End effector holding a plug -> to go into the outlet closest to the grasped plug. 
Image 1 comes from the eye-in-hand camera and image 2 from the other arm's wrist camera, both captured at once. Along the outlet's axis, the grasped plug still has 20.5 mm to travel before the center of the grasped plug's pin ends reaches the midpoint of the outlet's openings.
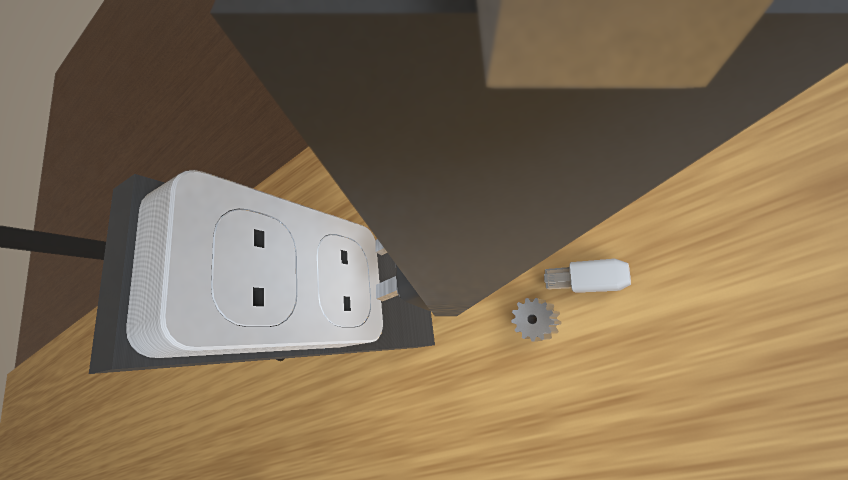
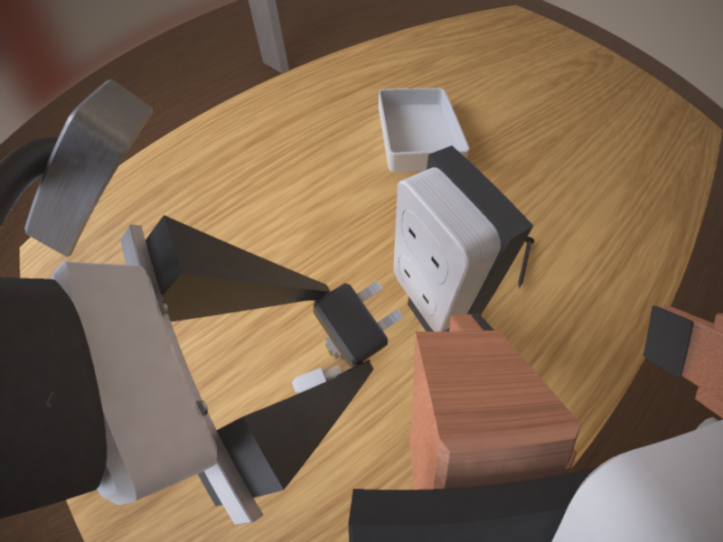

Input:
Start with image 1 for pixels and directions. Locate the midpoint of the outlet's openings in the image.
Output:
(345, 280)
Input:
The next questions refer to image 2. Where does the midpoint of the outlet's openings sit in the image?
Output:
(416, 286)
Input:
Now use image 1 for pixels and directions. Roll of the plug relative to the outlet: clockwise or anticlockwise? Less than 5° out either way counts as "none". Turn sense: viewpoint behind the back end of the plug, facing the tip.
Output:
clockwise
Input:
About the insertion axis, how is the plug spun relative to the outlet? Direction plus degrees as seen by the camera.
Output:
CW 12.8°
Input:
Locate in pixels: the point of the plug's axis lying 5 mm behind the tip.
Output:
(386, 266)
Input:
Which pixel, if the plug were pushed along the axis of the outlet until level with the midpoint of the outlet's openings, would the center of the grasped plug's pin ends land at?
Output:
(343, 279)
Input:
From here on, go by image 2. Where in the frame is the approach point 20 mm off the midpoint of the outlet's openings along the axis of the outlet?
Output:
(390, 300)
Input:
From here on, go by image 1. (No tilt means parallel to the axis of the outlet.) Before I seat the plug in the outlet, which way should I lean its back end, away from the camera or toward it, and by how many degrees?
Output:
Away from the camera, by 2.1 degrees.
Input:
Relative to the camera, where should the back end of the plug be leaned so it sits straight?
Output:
Away from the camera
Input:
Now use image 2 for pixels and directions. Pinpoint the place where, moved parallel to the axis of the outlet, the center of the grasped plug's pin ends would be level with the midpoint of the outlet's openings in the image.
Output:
(416, 284)
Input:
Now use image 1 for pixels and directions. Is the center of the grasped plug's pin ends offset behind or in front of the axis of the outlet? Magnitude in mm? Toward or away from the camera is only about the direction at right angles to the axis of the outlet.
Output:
1.6 mm in front
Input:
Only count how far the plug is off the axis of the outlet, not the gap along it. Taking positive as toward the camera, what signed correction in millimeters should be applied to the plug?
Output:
-1.6 mm
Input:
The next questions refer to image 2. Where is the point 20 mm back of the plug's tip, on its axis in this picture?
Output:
(363, 316)
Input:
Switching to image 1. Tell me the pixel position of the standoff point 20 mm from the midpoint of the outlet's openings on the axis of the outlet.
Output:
(379, 270)
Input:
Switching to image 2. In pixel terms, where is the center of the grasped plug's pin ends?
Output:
(389, 299)
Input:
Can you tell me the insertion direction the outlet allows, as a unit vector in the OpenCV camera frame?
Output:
[0.87, -0.44, 0.21]
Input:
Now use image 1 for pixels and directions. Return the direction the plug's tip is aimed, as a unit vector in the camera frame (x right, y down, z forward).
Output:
[-0.78, 0.37, 0.50]
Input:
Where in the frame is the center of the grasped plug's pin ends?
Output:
(378, 269)
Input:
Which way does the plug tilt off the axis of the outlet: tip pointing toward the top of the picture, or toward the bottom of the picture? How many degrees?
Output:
7.4° down
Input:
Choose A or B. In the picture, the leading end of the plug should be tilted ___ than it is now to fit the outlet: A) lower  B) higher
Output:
B
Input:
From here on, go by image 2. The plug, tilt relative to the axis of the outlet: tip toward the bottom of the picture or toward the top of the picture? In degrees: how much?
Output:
4.5° up
